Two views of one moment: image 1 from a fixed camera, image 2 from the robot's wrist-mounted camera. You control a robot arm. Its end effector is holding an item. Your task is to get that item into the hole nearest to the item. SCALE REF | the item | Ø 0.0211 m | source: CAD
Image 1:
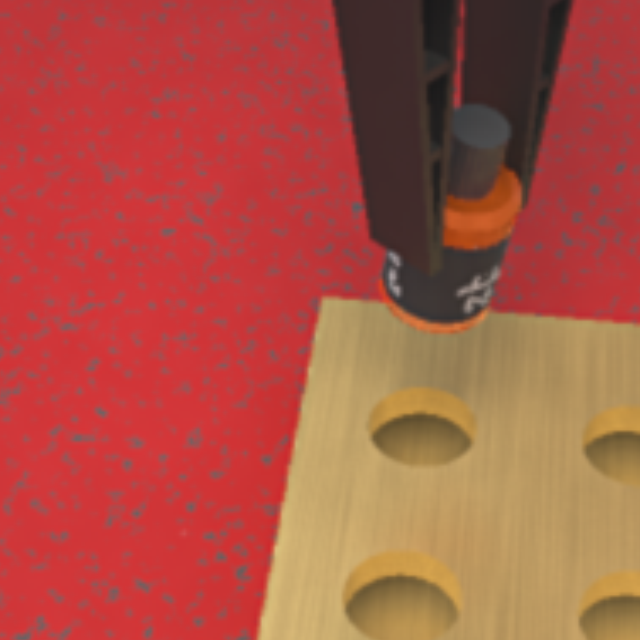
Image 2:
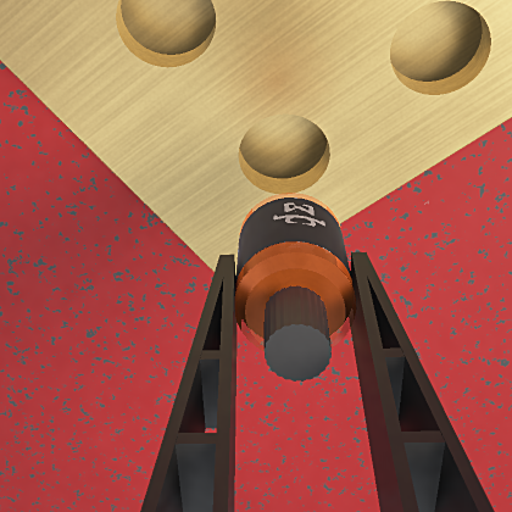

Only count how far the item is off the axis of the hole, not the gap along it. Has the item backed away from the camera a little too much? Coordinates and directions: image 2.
No

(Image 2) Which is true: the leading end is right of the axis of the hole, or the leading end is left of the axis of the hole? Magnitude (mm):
0 mm

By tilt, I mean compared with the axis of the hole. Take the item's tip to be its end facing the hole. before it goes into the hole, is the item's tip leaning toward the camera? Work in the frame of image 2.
no

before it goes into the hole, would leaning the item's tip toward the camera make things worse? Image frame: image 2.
no
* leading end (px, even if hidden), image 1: (433, 297)
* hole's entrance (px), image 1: (422, 426)
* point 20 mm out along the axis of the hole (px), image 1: (426, 357)
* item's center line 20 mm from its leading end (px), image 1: (453, 223)
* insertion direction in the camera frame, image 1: [-0.05, 0.64, 0.77]
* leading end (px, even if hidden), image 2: (290, 236)
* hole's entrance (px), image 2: (284, 155)
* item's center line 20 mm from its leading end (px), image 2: (293, 282)
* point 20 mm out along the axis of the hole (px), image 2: (287, 198)
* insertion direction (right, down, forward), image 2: [0.03, -0.51, 0.86]
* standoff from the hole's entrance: 36 mm
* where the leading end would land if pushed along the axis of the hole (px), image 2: (283, 152)
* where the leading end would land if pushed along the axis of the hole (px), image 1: (425, 427)

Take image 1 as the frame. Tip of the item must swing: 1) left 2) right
2

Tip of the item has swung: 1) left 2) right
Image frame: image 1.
1
